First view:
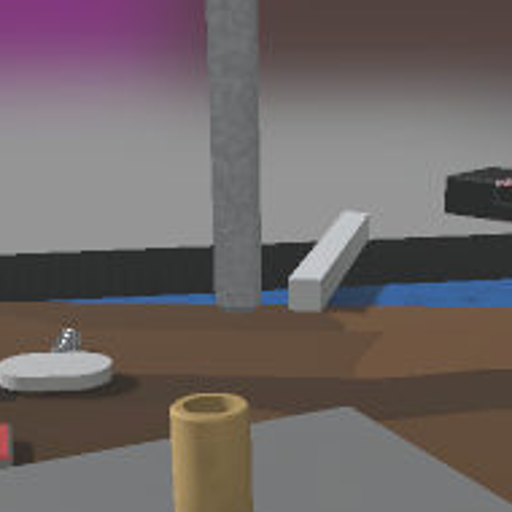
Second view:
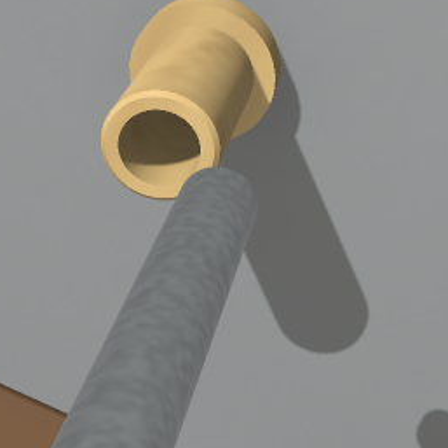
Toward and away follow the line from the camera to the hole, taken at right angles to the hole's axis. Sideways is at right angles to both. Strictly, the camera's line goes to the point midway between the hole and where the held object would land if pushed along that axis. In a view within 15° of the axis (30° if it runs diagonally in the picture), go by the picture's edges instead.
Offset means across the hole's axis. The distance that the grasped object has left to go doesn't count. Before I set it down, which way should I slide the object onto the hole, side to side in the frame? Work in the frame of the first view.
Left
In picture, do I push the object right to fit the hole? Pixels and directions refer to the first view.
No
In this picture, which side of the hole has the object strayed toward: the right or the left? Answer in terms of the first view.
It has strayed toward the right.
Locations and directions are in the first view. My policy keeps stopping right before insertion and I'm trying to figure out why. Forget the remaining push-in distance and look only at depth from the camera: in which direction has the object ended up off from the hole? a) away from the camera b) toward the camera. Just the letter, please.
a
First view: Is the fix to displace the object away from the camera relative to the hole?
No
